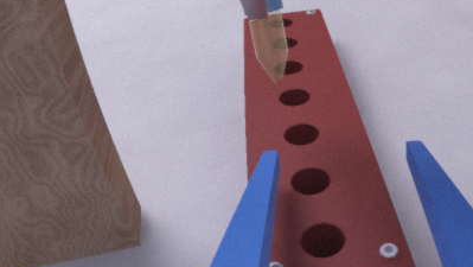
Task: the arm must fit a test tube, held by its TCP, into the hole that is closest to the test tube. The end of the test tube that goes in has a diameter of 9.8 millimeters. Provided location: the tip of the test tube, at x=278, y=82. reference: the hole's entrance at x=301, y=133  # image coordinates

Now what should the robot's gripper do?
Swing the test tube's top 5 degrees right and 16 degrees toward the camera, pivoting on its tip. Move the test tube 5.6 mm right. Then push it straight in.
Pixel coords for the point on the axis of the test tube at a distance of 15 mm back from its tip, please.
x=268, y=34
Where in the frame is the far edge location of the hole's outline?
x=300, y=123
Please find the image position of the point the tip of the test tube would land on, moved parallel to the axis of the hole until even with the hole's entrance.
x=285, y=136
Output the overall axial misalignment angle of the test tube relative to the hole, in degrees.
17 degrees
